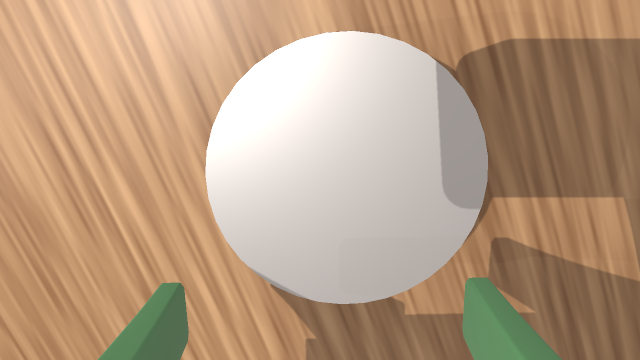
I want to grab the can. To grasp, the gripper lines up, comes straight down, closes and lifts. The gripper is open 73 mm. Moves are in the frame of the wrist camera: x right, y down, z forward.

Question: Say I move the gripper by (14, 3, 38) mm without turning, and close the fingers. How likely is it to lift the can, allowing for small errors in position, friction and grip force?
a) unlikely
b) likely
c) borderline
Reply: a

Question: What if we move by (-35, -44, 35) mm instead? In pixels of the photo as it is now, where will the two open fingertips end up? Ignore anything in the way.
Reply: (109, 151) and (328, 147)

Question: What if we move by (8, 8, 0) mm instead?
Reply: (215, 341) and (492, 337)
